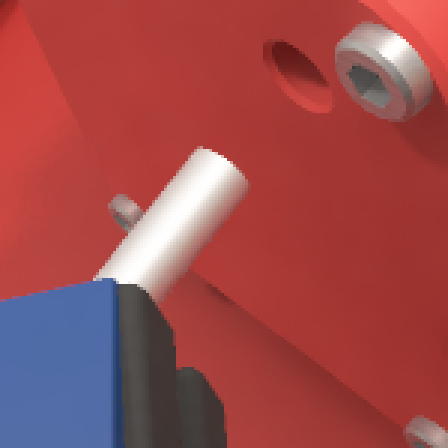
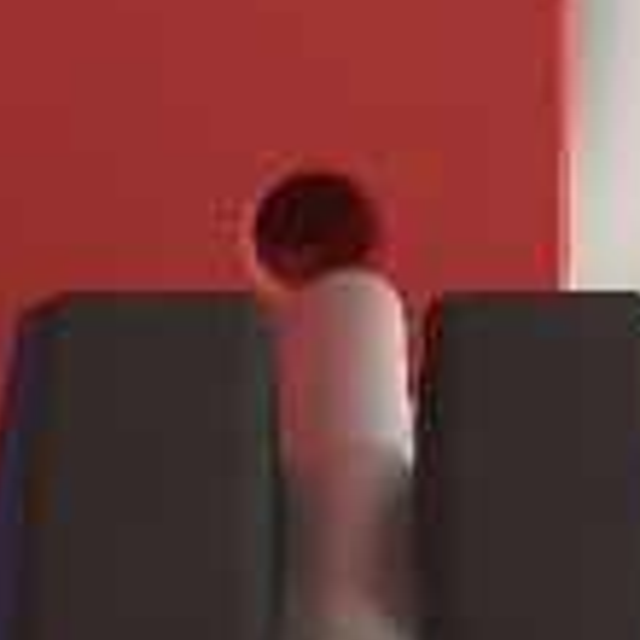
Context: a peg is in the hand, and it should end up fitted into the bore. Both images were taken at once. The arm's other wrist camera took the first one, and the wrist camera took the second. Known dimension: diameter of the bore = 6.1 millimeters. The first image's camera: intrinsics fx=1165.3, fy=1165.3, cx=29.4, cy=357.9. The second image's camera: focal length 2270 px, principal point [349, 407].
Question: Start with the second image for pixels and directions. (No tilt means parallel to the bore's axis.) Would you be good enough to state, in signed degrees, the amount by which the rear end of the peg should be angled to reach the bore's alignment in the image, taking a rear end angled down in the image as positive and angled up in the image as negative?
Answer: -7°

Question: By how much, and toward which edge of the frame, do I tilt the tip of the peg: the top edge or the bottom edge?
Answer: 7° toward the bottom edge

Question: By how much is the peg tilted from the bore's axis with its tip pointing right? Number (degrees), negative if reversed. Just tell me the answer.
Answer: 5

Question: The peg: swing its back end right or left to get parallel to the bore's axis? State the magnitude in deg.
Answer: right, 5 degrees

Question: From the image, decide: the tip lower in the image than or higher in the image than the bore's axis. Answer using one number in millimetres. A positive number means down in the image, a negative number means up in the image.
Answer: 2.3

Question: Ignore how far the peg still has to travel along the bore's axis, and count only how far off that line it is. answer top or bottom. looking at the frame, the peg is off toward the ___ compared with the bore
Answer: bottom
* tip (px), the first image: [222, 171]
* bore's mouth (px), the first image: [297, 77]
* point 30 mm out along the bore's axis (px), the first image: [4, 351]
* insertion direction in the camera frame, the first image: [0.73, -0.68, 0.10]
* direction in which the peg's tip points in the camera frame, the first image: [0.62, -0.78, 0.10]
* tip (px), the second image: [349, 321]
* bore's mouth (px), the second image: [313, 236]
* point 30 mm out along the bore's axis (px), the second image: [367, 370]
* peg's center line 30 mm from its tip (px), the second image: [349, 604]
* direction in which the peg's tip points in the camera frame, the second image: [0.00, -0.34, 0.94]
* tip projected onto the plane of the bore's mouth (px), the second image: [333, 281]
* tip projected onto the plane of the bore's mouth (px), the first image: [318, 81]

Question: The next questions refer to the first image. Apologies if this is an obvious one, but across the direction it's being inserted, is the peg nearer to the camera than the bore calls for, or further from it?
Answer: nearer
